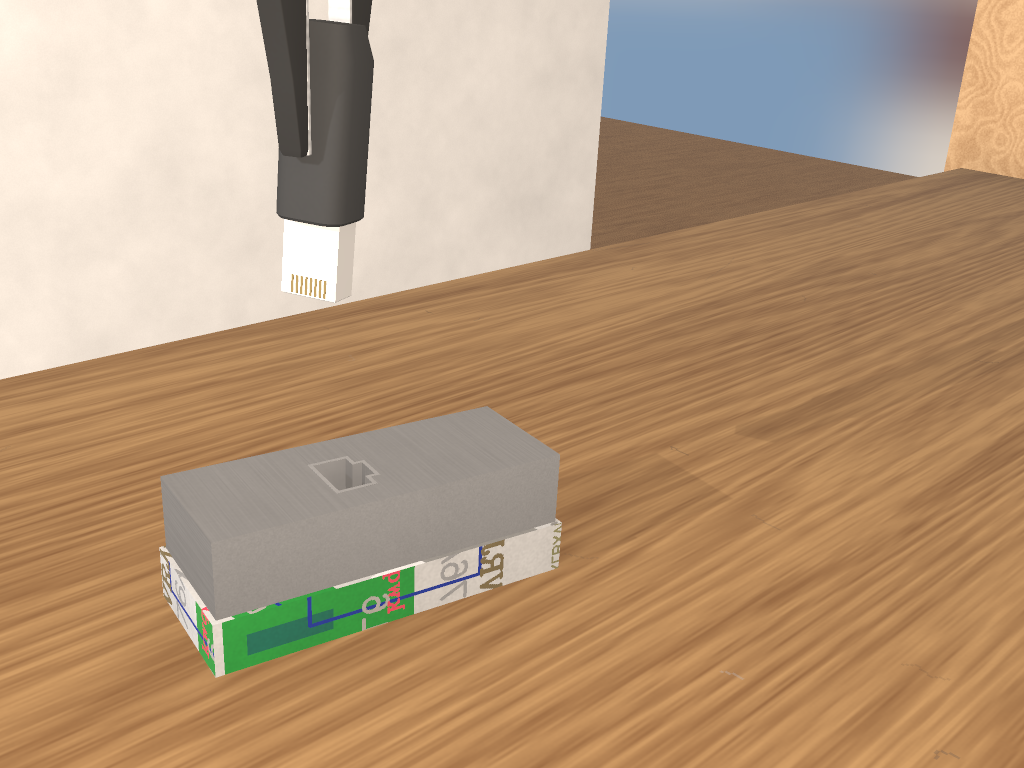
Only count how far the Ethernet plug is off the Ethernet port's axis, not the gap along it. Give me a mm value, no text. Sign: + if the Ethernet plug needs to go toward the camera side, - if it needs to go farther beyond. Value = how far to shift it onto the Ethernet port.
4.6
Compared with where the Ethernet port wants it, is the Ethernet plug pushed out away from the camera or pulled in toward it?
Pushed out
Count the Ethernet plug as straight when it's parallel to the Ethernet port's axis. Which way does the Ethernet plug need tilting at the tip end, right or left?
Right
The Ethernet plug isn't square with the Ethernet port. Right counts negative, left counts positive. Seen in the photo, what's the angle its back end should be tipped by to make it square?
4°
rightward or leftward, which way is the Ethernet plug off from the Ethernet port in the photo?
leftward
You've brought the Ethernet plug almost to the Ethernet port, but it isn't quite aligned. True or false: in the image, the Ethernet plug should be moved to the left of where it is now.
False
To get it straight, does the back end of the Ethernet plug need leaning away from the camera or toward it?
Toward the camera
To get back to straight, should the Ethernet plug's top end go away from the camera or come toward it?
Toward
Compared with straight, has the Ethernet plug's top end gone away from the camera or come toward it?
Away
